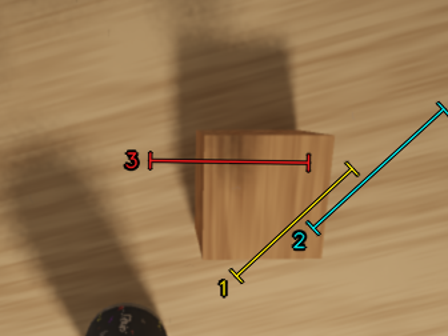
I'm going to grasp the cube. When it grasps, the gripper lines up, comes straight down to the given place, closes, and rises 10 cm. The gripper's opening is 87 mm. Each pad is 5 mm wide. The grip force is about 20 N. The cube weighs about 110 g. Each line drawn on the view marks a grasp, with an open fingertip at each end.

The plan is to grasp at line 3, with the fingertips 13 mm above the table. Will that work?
Yes
